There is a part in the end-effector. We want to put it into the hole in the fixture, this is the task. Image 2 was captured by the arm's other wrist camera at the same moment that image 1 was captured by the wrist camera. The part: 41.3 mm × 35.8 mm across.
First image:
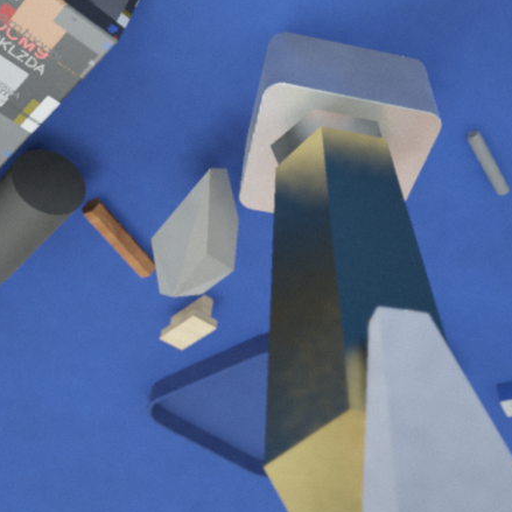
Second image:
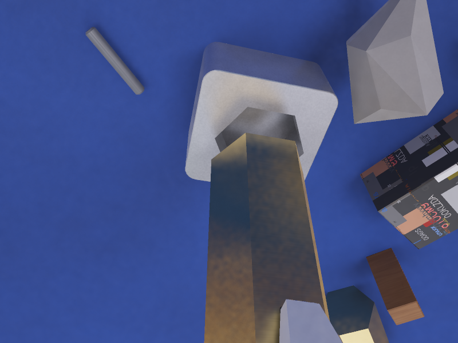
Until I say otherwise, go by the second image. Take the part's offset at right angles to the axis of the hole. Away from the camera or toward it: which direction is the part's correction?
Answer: Toward the camera.

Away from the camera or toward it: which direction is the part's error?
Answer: Away from the camera.

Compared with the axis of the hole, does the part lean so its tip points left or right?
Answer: Right

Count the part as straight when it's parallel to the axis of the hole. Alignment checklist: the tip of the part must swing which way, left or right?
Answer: left

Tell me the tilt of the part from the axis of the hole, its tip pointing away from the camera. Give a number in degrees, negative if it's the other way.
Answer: -9

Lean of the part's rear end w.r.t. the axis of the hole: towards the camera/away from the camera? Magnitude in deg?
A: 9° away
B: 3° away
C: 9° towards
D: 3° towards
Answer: A

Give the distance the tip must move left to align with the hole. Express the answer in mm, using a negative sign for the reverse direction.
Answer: -2.3

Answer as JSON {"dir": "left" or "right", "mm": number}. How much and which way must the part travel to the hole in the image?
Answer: {"dir": "right", "mm": 2.3}
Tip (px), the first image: (338, 180)
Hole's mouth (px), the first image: (330, 157)
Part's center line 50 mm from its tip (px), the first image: (354, 296)
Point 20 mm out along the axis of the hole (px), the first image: (332, 199)
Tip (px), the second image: (258, 166)
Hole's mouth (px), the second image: (260, 146)
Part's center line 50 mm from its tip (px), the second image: (266, 272)
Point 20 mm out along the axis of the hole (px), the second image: (264, 172)
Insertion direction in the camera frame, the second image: [-0.03, -0.61, 0.79]
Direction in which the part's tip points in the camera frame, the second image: [0.00, -0.74, 0.67]
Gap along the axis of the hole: 13.2 mm
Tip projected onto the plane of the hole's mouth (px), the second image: (255, 149)
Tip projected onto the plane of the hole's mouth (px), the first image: (337, 152)

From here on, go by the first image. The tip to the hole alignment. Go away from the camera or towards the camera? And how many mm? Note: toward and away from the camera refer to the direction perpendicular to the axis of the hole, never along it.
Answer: Away, 1.7 mm

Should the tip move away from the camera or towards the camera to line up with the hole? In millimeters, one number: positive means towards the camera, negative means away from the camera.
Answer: -1.7

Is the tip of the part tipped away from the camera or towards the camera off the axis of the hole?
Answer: Away

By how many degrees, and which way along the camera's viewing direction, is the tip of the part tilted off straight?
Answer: 10° away from the camera
